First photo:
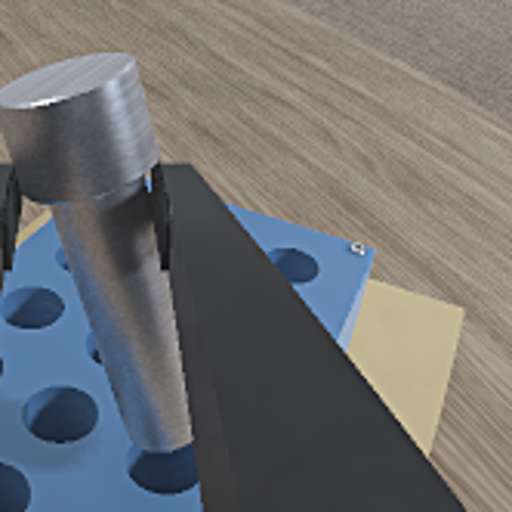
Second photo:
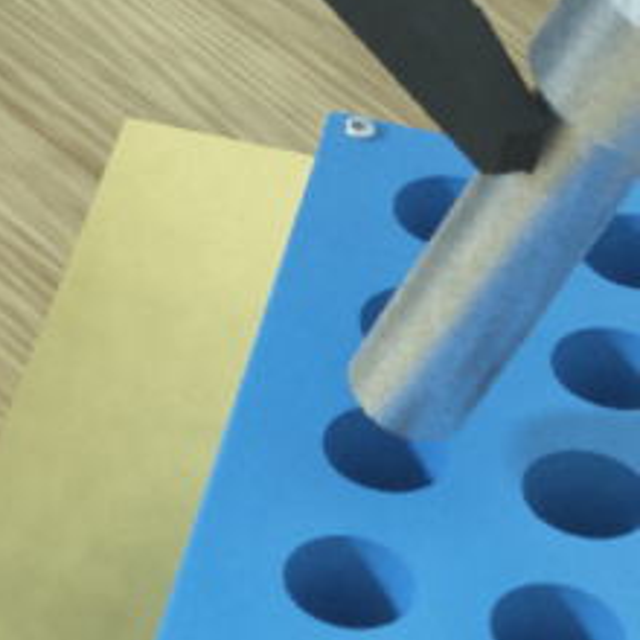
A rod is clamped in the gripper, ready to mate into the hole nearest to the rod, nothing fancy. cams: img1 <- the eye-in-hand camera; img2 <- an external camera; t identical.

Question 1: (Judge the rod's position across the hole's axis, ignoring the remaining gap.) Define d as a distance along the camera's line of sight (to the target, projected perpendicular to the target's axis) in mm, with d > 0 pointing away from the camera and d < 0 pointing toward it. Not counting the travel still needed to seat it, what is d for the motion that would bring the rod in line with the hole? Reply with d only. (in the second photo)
1

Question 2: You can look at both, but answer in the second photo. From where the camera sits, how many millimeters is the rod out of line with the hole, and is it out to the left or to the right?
1 mm, to the right

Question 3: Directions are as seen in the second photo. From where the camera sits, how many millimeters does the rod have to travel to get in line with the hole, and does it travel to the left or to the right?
1 mm, to the left

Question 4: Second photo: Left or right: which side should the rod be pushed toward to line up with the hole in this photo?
left

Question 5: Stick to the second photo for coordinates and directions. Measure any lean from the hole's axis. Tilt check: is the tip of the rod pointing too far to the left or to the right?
left

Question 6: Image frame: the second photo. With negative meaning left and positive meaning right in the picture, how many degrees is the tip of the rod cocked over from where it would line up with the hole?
-18°
